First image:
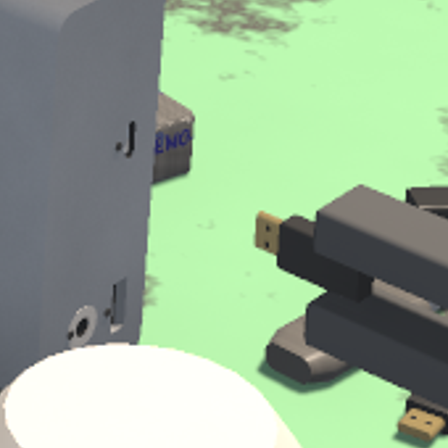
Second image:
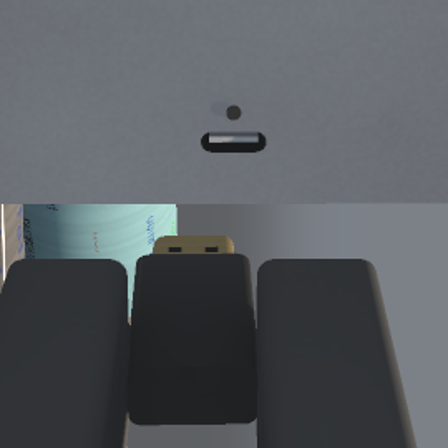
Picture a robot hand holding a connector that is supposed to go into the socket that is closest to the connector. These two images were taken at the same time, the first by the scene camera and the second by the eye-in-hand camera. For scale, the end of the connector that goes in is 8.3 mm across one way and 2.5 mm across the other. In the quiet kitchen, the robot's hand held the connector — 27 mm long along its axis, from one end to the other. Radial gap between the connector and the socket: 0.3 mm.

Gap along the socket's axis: 37 mm
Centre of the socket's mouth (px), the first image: (130, 139)
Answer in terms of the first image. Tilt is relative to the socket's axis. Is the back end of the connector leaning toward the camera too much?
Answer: Yes
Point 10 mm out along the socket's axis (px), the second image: (234, 174)
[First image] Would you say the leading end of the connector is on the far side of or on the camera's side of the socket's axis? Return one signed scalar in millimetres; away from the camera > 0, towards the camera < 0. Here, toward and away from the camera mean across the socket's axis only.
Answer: -1
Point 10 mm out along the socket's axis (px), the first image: (168, 155)
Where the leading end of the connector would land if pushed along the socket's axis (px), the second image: (198, 109)
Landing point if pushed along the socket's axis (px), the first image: (115, 166)
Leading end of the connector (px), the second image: (193, 245)
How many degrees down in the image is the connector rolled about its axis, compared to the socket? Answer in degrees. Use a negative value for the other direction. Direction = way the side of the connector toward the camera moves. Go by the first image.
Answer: 0
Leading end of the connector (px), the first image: (258, 228)
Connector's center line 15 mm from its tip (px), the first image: (317, 254)
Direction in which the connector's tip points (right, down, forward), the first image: [-0.71, -0.26, 0.66]
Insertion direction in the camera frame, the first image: [-0.73, -0.27, 0.64]
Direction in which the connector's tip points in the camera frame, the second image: [-0.02, -0.35, 0.94]
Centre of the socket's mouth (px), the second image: (233, 142)
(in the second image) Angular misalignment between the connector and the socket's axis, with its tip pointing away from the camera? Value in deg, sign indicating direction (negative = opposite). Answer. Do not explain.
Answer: 1
